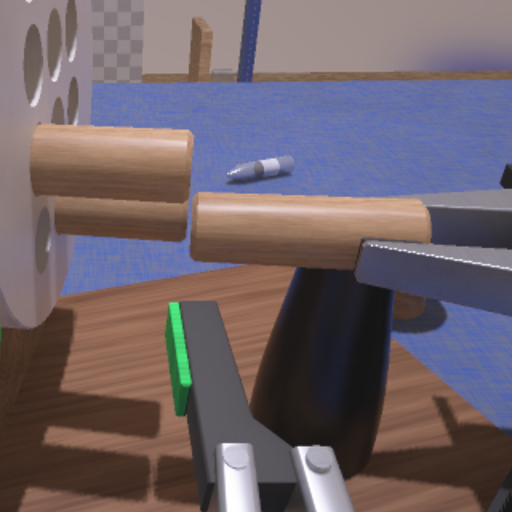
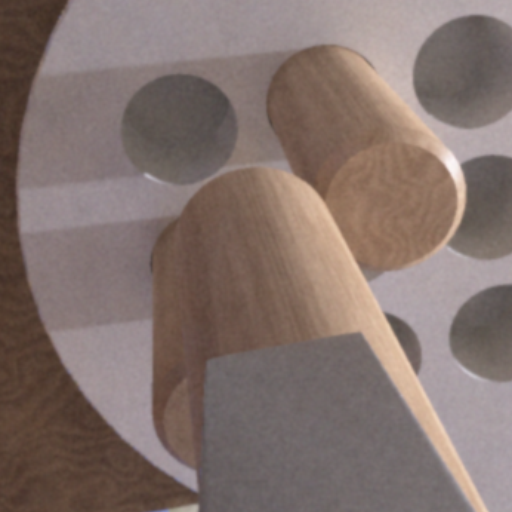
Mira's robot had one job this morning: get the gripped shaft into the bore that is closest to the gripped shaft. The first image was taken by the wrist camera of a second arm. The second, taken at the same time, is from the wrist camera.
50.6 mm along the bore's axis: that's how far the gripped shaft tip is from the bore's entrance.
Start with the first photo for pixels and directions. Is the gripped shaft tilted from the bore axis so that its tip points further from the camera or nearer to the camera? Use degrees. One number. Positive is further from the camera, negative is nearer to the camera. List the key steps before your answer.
If it were straight, the gripped shaft would be seen about 90° from end-on
It's seen about 90° from end-on
Its back end leans 90 - 90 = 0°
Answer: 0
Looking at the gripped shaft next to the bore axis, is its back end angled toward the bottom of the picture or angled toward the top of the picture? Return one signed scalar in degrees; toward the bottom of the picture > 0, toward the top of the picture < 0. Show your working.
Tip at [191, 226]
50 mm back along its center line: [351, 233]
If it were straight, that would be at [350, 237]
The difference has a component of 3.4 px toward the top of the picture
At about 3.16 px/mm, that's 3.4 / 3.16 = 1.1 mm
Its back end leans asin(1.1 / 50) = 1° that way, so its tip points toward the bottom of the picture
Answer: -1
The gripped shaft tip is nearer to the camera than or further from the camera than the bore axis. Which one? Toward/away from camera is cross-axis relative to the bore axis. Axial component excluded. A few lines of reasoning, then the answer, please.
The first photo: tip at [191, 226], bore at [43, 240]
The second photo: tip at [252, 237], bore at [179, 130]
Let g be the gap along the axis, d the offset away from the first photo's camera, and s the offset downward in the first photo
s ≈ -8.1 mm
In the first photo it looks 48.3 mm out along the axis: 0.97 g + 0.22 d = 48.3
In the second photo it looks 16.1 mm out along the axis: 0.34 g + 0.88 d - 0.34 s = 16.1
Solving: g = 50.8 mm, d = -4.5 mm
Answer: Nearer
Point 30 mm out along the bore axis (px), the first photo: [128, 246]
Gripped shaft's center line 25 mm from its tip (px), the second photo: [282, 336]
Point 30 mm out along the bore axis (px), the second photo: [184, 191]
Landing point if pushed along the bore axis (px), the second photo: [224, 121]
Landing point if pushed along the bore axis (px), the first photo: [42, 216]
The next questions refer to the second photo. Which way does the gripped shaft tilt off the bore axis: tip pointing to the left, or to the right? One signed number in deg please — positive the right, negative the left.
-1
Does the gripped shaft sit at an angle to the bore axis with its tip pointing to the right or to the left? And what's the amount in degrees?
Left, 1 degree
